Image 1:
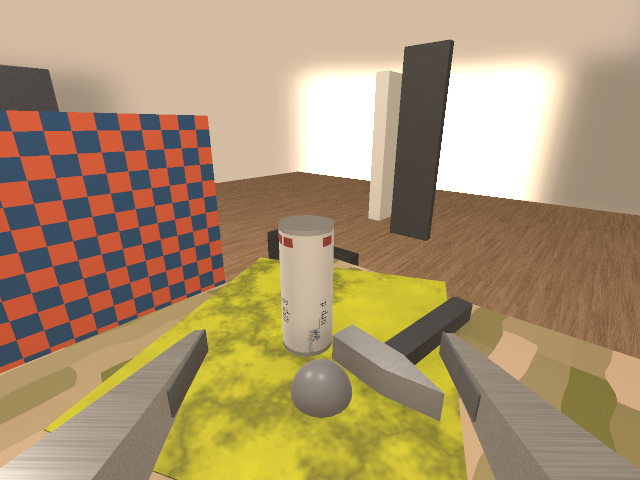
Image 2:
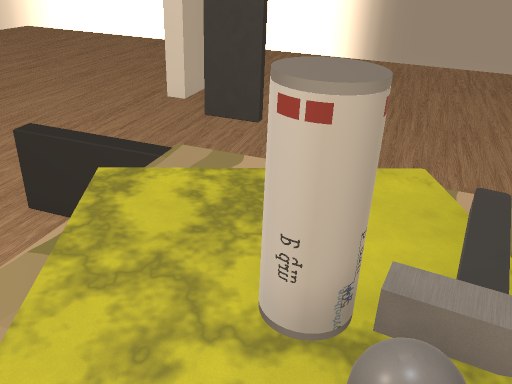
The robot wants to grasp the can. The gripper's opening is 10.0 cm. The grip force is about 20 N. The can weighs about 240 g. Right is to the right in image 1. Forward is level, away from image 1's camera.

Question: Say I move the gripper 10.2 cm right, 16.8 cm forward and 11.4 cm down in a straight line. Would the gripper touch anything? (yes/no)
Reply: yes
